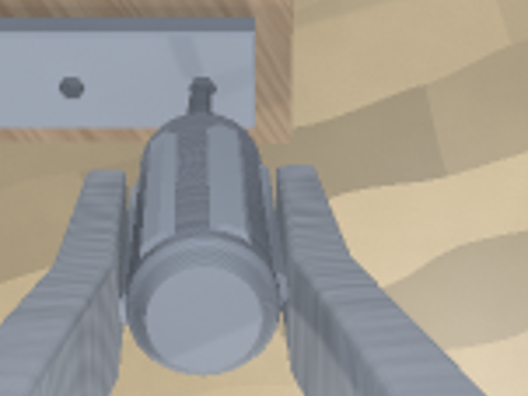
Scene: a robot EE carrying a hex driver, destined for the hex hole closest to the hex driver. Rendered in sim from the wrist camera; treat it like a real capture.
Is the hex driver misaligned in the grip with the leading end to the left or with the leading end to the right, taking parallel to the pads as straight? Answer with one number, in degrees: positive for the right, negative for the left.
0
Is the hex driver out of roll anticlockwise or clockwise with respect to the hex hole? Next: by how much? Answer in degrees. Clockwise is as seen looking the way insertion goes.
Hard to tell from this view: probably between 28° clockwise and 11° anticlockwise. A closer look or another angle would help.
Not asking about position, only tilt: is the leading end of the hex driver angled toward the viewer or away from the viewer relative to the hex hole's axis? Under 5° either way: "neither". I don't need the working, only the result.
away
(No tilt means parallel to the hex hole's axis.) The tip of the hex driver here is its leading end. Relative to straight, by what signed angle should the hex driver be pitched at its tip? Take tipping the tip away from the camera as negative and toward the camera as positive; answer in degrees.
+6°
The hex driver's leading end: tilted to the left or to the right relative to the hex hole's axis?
left
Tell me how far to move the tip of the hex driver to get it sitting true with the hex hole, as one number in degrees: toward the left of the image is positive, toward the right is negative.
-3°
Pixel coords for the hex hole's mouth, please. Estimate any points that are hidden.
(202, 88)
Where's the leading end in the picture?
(199, 98)
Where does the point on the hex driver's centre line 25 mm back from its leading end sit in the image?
(200, 148)
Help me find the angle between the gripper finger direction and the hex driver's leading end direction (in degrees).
0
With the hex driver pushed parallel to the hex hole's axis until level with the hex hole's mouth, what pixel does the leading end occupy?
(200, 91)
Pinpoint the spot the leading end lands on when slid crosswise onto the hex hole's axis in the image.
(201, 95)
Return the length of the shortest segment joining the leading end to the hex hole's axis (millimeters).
0.9
